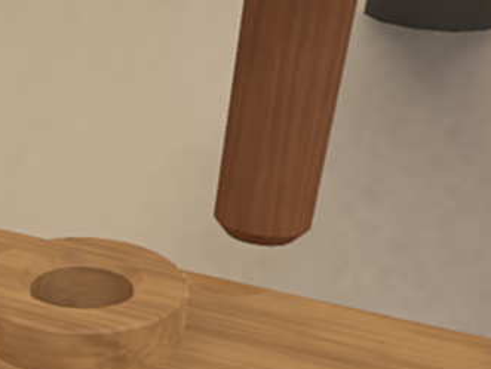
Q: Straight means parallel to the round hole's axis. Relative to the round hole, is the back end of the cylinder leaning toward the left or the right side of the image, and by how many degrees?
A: Toward the right side, 3 degrees
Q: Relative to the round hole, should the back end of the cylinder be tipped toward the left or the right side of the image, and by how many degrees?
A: Toward the left side, 3 degrees
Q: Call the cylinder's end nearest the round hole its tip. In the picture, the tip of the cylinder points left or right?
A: left
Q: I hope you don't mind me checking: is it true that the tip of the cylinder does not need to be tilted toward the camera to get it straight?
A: Yes
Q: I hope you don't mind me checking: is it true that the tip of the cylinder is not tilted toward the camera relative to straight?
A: No
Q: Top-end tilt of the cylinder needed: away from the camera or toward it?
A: The top end needs tilting 5° toward the camera.
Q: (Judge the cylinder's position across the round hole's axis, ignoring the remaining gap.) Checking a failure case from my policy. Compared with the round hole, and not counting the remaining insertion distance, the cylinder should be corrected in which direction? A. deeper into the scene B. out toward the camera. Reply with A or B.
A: B
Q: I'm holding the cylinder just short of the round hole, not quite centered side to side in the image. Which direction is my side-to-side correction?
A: Leftward.
